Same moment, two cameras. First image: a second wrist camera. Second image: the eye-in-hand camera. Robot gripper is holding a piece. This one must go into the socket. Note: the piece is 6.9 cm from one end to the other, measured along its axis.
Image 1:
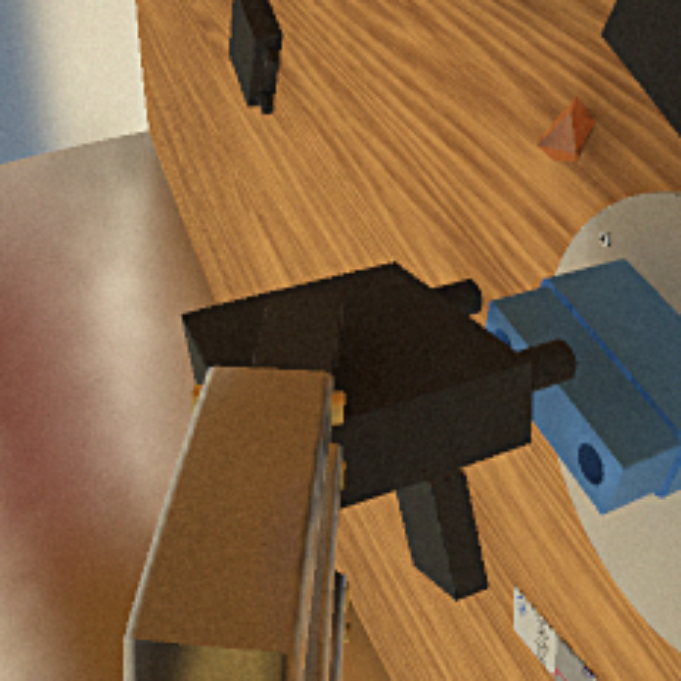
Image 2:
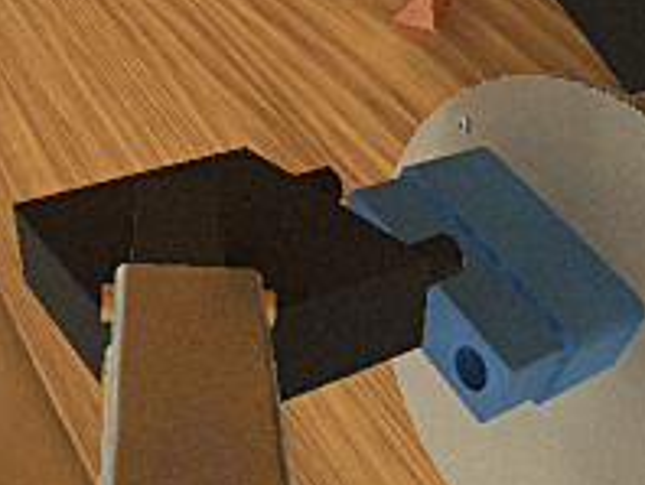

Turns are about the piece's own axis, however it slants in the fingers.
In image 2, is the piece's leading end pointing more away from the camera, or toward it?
Away
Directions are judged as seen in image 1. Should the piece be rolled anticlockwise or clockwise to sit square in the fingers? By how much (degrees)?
Clockwise, 16°
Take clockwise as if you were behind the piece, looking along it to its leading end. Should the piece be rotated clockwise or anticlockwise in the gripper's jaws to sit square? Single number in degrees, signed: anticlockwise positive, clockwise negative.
-16
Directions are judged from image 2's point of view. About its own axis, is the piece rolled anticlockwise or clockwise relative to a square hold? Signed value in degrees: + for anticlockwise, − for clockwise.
16
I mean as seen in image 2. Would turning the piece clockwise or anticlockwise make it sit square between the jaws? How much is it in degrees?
Clockwise, 16°
